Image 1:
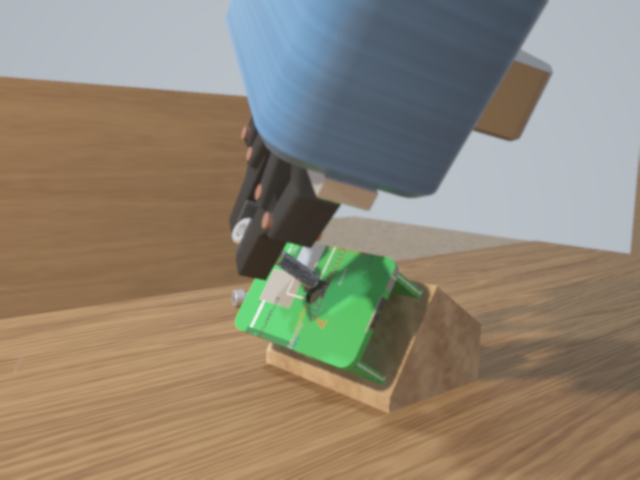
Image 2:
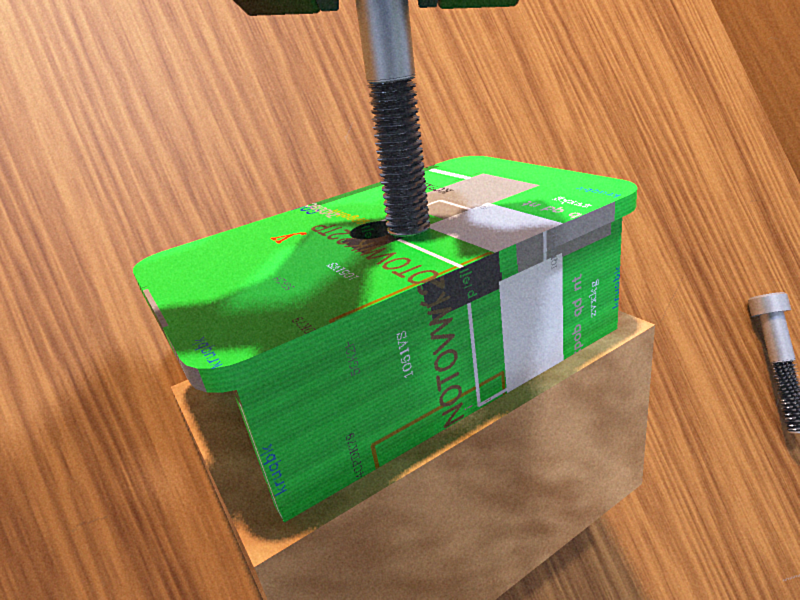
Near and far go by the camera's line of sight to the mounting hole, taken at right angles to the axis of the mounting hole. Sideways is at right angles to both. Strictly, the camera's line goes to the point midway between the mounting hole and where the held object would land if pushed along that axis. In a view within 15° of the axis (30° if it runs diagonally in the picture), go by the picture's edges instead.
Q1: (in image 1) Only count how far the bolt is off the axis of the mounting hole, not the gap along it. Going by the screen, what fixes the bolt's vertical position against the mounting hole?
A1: Bring it lower
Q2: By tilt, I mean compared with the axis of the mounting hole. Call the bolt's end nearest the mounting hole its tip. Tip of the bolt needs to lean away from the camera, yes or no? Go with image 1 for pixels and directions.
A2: Yes
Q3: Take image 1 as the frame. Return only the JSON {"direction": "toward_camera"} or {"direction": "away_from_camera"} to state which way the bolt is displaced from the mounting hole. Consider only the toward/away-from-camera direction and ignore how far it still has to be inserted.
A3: {"direction": "away_from_camera"}
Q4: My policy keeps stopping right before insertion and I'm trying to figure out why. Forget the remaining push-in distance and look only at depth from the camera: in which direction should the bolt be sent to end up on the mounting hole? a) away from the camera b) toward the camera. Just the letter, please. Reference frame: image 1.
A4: b
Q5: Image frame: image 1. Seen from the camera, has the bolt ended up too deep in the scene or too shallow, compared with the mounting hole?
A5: Too deep
